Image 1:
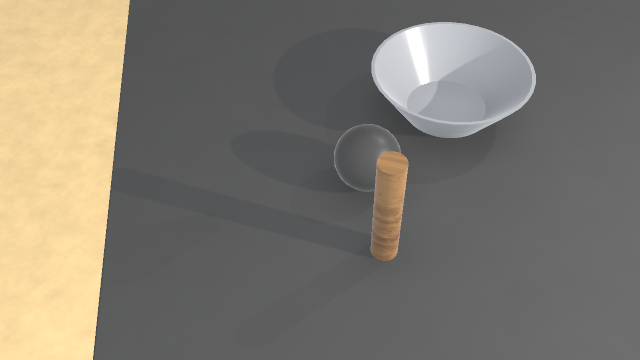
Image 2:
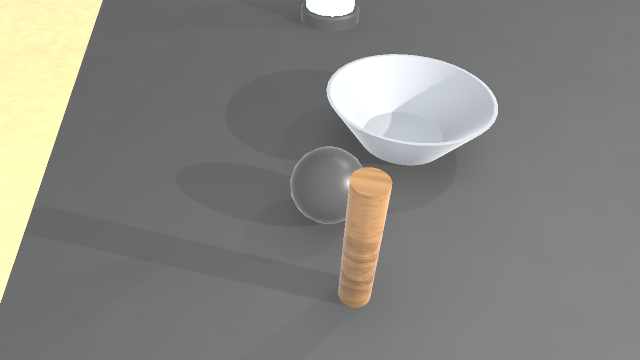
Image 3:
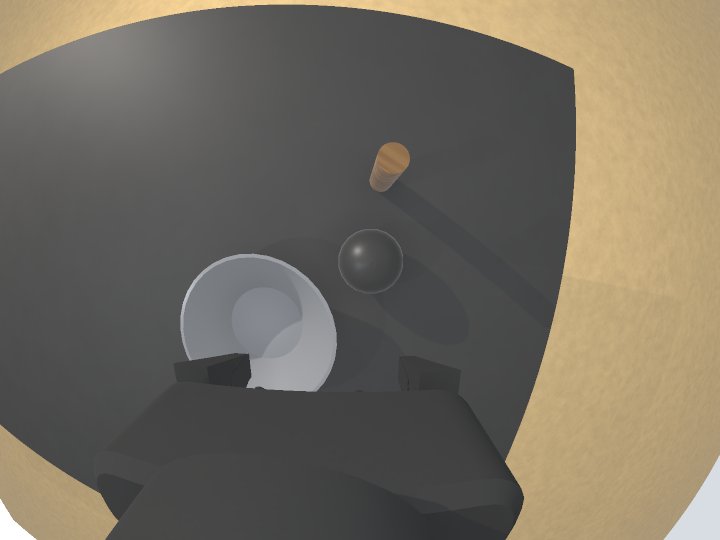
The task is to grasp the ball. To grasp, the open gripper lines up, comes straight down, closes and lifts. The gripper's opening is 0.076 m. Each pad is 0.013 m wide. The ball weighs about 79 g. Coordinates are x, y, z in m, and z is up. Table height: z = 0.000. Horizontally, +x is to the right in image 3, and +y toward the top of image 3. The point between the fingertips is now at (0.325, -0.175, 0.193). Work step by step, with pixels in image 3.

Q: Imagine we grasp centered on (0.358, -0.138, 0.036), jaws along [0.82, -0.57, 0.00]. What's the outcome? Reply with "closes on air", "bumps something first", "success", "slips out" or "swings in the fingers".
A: Open fingertips: (339, 240) and (404, 285)
Their height above the table: 0.036 m
Way in: clear.
The fingers overlap it by 0.027 m from their tips.
Width at the pads: 0.061 m
Once gripped, the pads press on it about 10° from head-on.
Weight: about 79 g
Center of mass: (370, 261), 0.000 m horizontally from the middle of where it's gripped
The pads can hold that.
Answer: success
